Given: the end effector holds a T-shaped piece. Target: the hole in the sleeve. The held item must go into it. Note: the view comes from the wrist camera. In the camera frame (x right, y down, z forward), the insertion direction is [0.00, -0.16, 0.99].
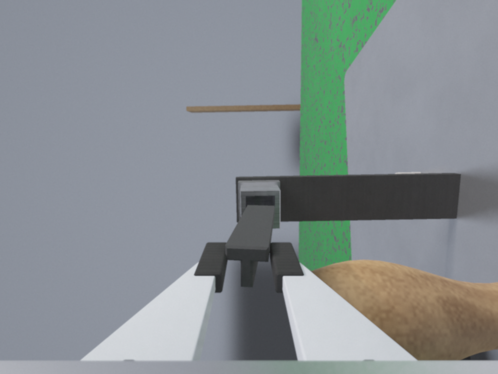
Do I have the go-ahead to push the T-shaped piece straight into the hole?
Not yet. Tilt the T-shaped piece's rear end 7° right, pivoting on its leading end. Shift the T-shaped piece 3.1 mm toward the top of the picture. Then slide it straight in.
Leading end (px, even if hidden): (261, 218)
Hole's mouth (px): (260, 210)
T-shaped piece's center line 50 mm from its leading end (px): (252, 247)
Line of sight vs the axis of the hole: 14°
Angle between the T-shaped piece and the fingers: 7°
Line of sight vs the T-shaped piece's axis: 15°
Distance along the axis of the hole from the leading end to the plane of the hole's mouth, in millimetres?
Hard to tell from nearly end-on: probably 0 to 20 mm. A side view would settle it.
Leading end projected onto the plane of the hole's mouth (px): (260, 214)
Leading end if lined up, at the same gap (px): (260, 213)
